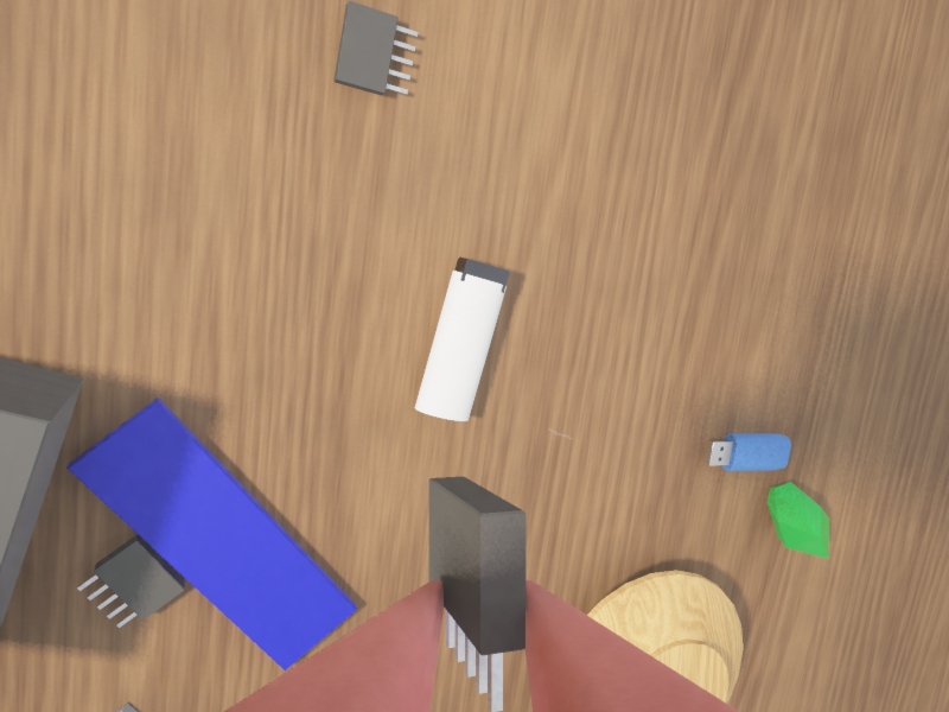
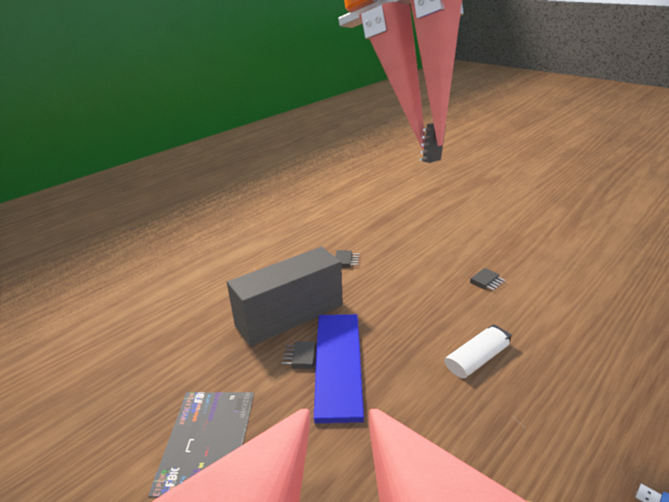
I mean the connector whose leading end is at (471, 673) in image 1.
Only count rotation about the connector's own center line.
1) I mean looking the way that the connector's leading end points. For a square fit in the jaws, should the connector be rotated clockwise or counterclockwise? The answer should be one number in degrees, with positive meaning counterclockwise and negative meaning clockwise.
-18

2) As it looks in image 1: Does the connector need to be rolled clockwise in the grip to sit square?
yes

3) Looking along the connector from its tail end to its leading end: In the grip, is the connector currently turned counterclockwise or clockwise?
counterclockwise
